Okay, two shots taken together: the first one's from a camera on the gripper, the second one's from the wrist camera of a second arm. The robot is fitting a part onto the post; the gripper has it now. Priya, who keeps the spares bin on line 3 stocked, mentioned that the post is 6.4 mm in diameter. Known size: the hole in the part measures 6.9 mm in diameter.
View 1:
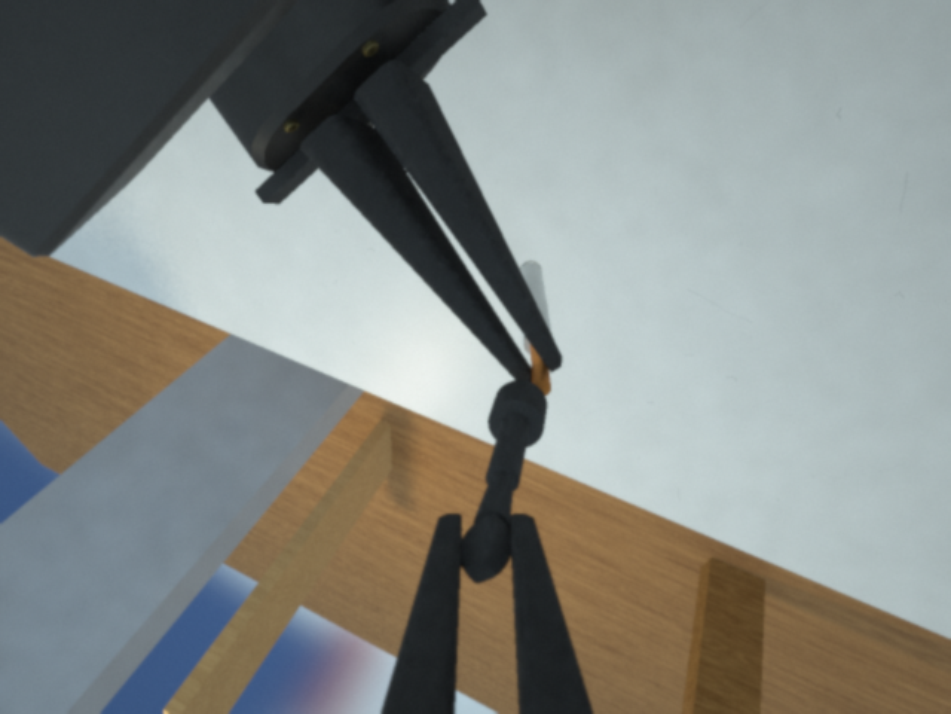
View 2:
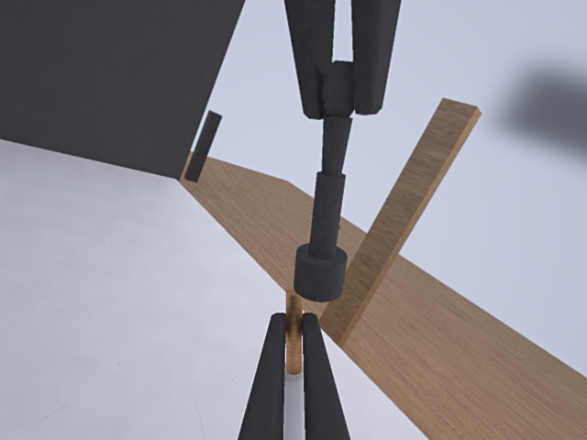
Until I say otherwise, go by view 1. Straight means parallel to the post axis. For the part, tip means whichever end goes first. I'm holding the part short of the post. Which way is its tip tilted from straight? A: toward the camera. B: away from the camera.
B
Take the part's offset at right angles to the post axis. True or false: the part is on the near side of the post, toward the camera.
False
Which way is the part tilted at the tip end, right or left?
Right
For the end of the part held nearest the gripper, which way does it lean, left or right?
left
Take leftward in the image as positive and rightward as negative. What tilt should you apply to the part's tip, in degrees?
7°
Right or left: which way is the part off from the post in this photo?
It's off to the left.
